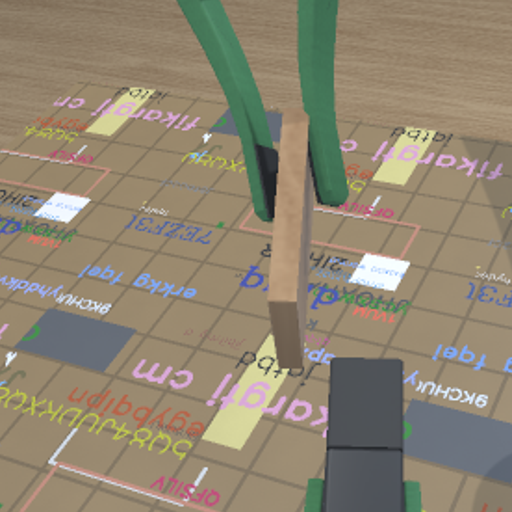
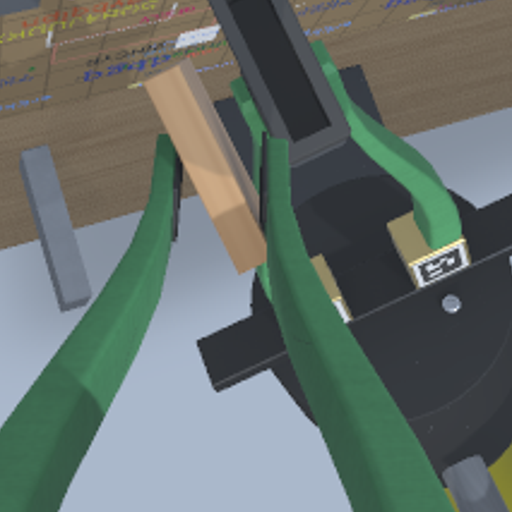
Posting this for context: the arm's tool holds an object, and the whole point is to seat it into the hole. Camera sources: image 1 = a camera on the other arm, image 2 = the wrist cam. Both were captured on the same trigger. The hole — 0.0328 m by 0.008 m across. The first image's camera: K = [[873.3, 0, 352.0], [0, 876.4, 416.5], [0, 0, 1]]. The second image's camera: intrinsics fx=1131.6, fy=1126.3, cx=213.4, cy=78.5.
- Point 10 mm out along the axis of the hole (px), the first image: [366, 370]
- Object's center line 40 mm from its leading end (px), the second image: [209, 164]

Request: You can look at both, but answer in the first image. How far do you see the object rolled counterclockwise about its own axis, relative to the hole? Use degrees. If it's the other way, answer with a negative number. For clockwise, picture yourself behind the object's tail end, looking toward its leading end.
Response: 0.8

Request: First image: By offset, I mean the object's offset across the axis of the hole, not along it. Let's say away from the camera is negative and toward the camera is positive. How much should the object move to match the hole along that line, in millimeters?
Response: -9 mm
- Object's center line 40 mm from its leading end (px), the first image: [297, 179]
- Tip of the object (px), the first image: [286, 338]

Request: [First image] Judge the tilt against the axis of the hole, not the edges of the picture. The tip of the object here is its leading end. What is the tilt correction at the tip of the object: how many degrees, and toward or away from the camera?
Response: 9.3° toward the camera

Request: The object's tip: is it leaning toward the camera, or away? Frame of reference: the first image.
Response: away
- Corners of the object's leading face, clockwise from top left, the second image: [161, 70], [189, 56], [263, 206], [236, 219]
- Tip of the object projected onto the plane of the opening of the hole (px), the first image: [282, 382]

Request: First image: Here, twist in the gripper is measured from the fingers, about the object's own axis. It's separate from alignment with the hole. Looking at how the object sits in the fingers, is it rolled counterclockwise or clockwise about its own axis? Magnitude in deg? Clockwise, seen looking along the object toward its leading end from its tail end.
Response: Counterclockwise, 28.7 deg
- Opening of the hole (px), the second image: [275, 57]
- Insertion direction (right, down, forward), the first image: [-0.03, 0.85, -0.52]

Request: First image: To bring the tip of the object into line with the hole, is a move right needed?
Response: Yes
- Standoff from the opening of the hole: 11 mm
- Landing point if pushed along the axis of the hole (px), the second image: [217, 141]
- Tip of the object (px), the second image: [212, 138]
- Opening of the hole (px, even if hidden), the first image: [365, 410]

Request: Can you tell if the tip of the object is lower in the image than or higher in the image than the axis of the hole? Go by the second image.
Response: Lower

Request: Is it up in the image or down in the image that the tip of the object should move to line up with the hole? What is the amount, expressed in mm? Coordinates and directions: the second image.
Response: Up, 16 mm
